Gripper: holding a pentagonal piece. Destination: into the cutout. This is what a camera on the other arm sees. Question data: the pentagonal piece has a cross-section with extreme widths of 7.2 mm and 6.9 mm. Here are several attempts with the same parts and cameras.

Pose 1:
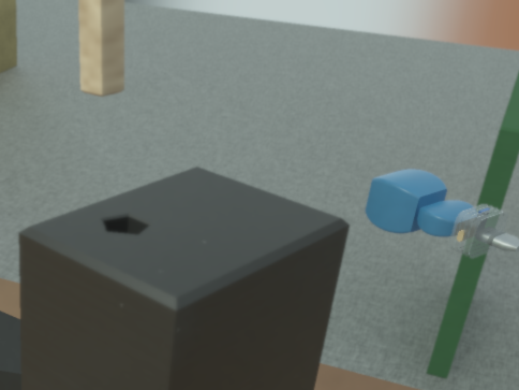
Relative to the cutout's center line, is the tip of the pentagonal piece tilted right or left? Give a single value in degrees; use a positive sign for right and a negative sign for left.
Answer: 3

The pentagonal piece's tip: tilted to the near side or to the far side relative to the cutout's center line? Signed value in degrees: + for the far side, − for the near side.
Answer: 2

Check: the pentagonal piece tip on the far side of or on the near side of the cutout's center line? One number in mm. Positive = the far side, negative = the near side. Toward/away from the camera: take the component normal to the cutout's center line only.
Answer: 4

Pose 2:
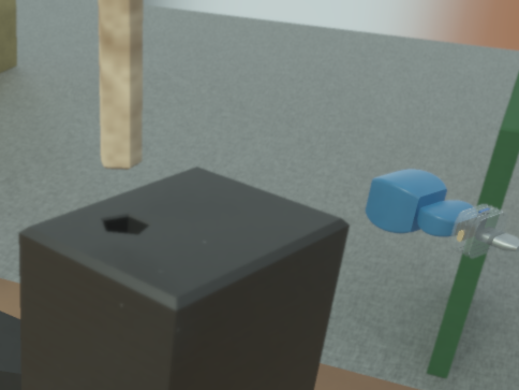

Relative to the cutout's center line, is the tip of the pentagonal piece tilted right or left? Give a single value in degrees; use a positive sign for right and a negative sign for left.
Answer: 3

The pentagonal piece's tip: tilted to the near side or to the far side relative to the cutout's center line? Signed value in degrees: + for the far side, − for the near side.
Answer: -4

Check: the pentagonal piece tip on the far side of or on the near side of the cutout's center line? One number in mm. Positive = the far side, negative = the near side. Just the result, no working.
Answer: 1

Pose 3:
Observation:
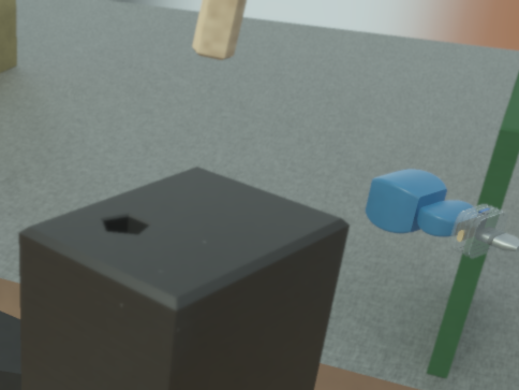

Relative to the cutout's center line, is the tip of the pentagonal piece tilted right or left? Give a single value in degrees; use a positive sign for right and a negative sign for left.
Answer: -7

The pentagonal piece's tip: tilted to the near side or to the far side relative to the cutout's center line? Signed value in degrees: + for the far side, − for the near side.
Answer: -2

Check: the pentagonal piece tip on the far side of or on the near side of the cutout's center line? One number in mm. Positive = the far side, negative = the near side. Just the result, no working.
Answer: 10

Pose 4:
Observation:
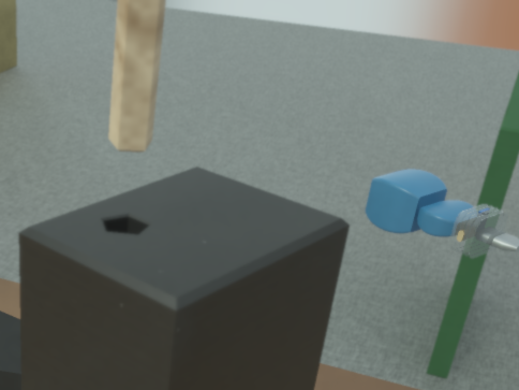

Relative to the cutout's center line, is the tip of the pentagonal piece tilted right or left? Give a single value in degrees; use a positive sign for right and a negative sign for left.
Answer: -1

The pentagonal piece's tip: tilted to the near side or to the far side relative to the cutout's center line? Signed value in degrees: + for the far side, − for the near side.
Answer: 5

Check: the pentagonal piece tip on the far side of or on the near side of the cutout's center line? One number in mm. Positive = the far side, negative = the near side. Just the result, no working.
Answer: -3

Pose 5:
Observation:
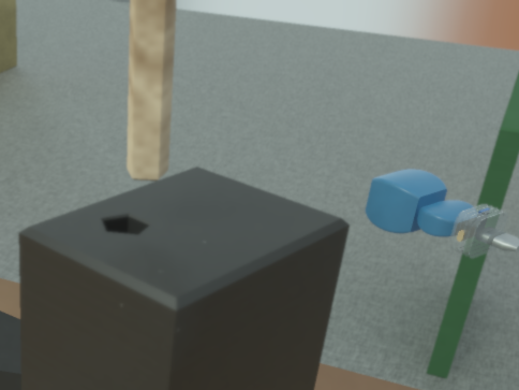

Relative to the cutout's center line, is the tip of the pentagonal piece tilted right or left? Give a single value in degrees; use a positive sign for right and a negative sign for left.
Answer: 2

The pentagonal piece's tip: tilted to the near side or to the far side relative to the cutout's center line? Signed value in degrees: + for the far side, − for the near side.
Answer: 3

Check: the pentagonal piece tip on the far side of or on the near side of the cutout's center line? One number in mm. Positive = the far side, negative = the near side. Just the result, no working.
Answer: 1

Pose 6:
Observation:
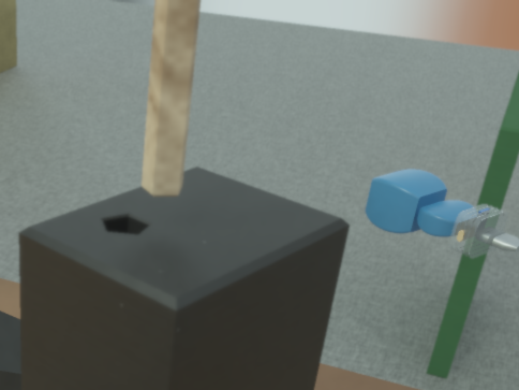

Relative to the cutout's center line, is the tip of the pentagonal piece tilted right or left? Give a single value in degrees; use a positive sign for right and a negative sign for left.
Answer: 0

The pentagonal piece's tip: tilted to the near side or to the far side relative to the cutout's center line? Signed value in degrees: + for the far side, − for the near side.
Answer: -1

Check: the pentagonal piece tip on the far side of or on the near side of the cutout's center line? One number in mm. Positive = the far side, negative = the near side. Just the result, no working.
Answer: 1

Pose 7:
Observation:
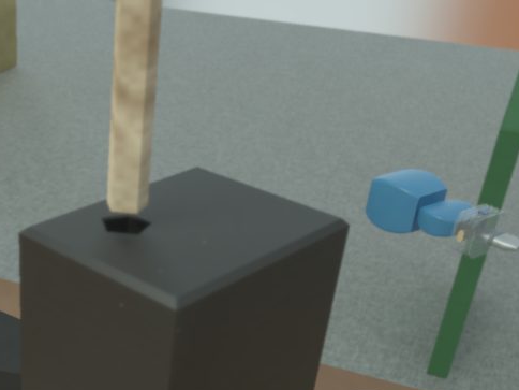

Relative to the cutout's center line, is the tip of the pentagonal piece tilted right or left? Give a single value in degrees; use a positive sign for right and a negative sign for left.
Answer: 0

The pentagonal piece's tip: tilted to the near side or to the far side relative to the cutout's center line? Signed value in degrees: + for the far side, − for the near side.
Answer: 0

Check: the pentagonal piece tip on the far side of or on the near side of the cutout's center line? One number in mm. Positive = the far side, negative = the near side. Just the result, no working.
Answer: 0

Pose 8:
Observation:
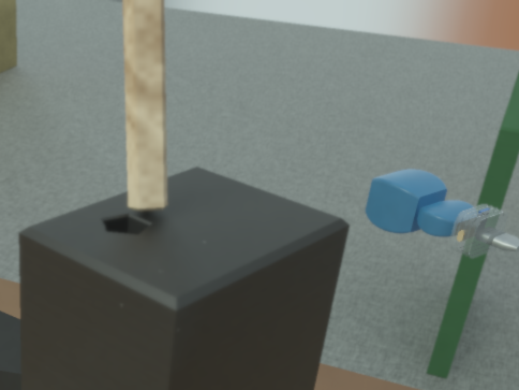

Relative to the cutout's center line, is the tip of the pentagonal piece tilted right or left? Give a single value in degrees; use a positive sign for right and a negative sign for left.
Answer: 5

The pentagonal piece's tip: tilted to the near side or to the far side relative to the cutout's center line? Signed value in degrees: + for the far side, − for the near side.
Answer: -17

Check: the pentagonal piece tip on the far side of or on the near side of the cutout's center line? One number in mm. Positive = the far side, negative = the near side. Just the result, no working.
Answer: 5
